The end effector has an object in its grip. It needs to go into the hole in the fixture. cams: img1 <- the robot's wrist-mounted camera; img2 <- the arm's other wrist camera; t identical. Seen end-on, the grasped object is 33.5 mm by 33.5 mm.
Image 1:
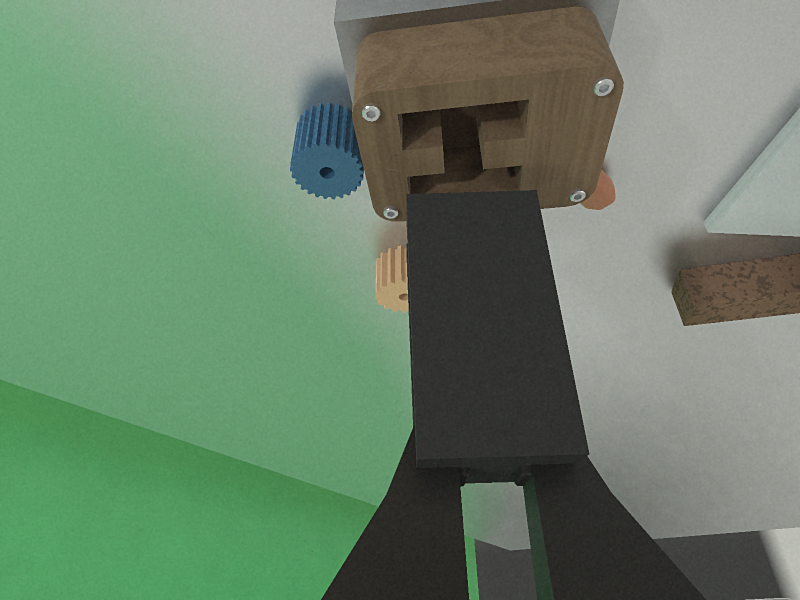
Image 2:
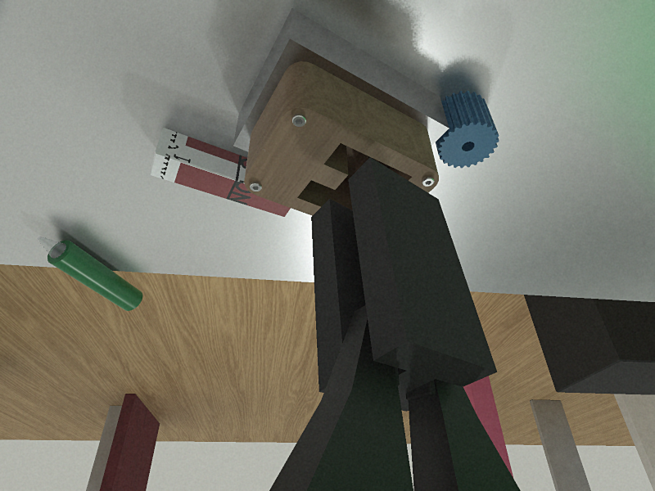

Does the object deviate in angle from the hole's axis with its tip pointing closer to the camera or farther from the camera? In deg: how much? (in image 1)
5° closer

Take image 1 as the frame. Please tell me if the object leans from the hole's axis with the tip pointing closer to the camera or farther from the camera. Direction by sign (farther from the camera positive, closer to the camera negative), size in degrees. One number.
-5

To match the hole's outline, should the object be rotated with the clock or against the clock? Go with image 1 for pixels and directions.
against

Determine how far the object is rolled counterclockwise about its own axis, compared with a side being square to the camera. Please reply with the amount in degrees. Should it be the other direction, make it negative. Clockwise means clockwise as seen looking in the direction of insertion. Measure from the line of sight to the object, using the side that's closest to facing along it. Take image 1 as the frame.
-9

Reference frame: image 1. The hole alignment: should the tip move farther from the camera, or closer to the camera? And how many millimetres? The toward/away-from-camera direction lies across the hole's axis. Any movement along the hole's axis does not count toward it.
10.3 mm closer

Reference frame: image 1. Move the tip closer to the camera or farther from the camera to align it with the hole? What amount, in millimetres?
10.3 mm closer
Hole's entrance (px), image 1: [463, 158]
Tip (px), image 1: [465, 230]
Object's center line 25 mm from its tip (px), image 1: [473, 308]
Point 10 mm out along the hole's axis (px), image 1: [466, 182]
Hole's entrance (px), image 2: [353, 187]
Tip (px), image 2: [374, 208]
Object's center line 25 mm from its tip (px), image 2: [384, 261]
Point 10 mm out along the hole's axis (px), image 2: [354, 205]
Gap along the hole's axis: 18.6 mm
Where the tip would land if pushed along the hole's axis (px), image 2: [370, 172]
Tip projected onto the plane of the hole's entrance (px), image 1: [460, 185]
